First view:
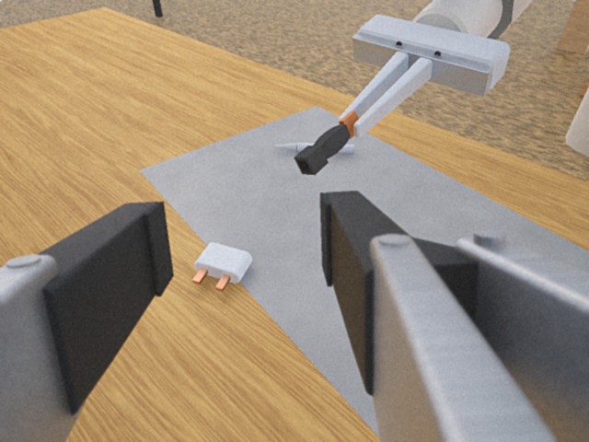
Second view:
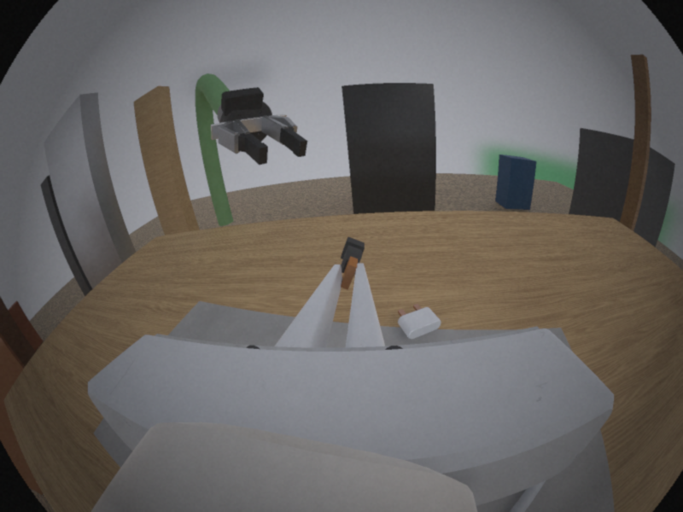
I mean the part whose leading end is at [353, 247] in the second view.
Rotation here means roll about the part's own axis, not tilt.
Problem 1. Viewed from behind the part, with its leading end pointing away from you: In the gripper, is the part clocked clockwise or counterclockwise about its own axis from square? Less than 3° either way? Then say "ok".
Clockwise

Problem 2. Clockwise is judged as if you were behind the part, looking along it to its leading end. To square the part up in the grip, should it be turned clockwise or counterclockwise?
Counterclockwise

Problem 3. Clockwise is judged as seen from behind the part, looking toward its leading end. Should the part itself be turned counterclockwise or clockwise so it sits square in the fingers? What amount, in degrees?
Counterclockwise, 24°

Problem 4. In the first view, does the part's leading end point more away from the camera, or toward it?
Toward

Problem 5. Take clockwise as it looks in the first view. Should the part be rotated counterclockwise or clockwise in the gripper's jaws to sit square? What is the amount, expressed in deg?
Clockwise, 24°
